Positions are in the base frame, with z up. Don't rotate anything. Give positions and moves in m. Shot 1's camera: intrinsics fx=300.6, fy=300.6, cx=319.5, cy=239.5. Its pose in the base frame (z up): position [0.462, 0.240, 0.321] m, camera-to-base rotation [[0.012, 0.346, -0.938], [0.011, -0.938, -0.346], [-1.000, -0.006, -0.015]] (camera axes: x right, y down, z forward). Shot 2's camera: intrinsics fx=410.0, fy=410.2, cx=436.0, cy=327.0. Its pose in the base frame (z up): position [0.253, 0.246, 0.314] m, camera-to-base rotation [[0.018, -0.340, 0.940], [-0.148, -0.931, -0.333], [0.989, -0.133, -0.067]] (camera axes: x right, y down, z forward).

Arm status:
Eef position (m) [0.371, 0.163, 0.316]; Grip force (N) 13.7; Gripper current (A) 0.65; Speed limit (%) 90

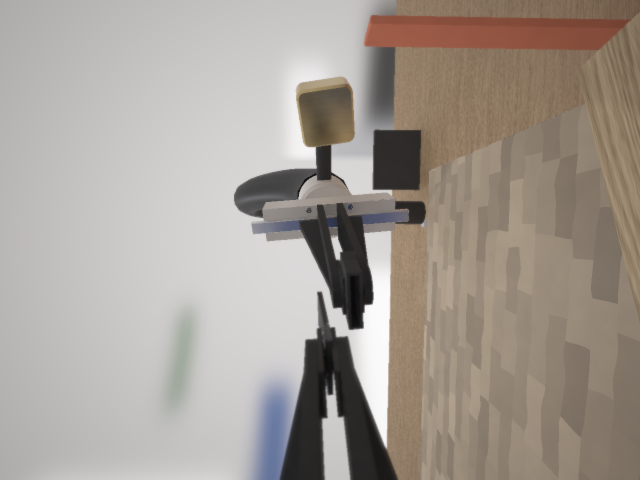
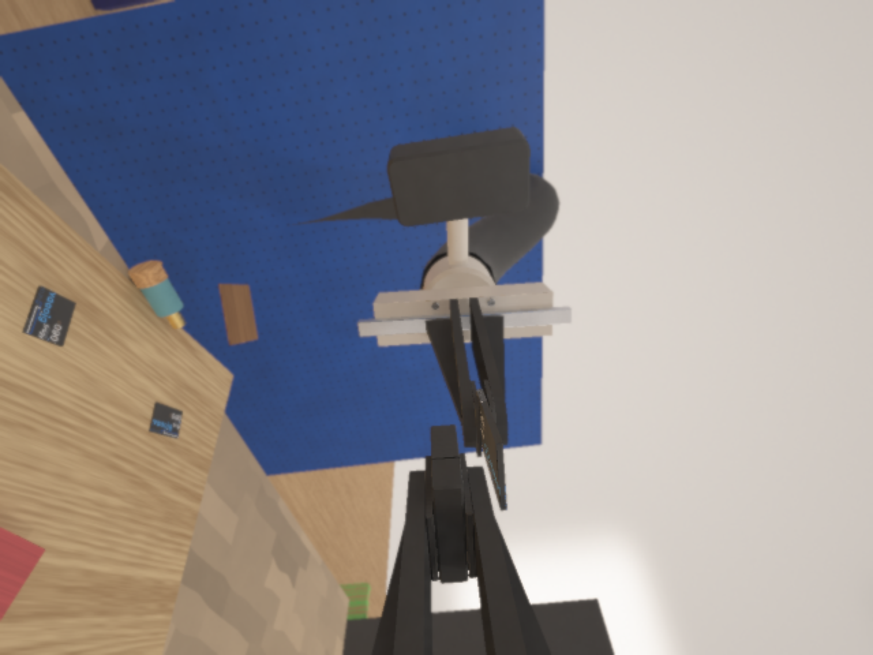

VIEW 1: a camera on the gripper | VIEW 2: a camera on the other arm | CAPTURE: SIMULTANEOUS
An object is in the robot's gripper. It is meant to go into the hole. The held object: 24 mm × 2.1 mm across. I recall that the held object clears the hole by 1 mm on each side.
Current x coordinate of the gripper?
0.371
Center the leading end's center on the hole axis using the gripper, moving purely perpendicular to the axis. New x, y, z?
[0.370, 0.169, 0.301]
